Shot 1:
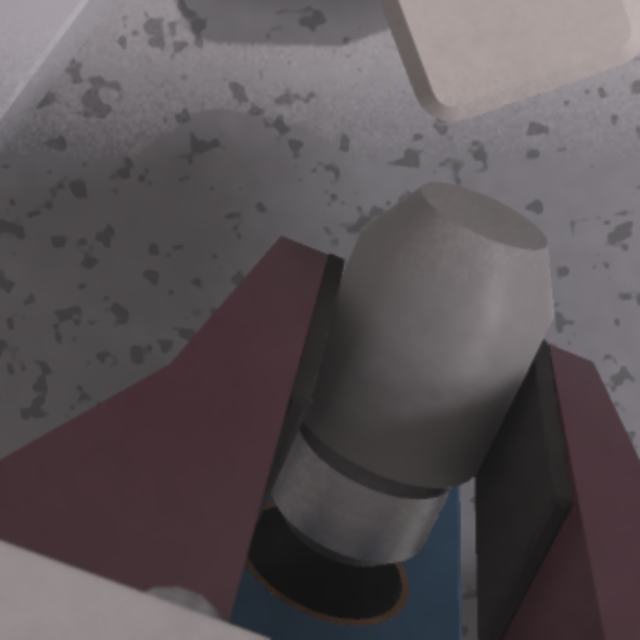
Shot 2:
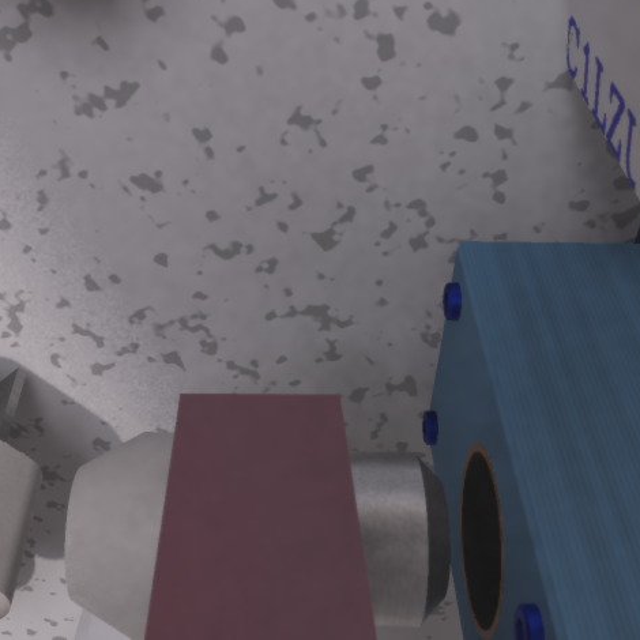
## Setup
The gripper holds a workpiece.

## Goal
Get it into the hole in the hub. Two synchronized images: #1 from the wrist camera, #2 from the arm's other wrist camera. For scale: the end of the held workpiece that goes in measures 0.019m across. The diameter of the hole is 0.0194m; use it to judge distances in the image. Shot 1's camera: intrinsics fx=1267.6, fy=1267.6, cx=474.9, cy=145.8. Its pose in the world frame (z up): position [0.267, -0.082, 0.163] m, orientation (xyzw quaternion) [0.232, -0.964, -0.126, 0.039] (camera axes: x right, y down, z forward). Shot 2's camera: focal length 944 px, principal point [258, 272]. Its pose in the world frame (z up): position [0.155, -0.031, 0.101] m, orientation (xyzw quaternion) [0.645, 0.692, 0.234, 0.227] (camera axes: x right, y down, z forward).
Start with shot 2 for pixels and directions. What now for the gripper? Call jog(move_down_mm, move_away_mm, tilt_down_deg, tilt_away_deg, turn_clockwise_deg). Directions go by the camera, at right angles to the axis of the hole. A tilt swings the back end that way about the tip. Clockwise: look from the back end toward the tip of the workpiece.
jog(0.0, 0.0, 0, 0, 0)
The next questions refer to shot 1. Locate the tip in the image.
[339, 526]
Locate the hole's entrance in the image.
[323, 559]
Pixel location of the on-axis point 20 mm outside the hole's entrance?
[392, 413]
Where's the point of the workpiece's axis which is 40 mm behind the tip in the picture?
[482, 219]
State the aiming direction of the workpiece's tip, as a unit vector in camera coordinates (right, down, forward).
[-0.40, 0.88, 0.23]
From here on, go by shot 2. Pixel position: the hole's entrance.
[480, 538]
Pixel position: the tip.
[438, 538]
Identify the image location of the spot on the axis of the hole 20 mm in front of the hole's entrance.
[302, 536]
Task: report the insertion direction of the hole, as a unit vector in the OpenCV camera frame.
[1.00, 0.01, -0.01]
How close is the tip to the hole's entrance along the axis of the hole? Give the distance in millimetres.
4.6 mm
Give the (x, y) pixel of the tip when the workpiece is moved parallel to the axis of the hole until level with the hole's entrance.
[480, 538]
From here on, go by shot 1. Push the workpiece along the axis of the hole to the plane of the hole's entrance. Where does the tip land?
[324, 559]
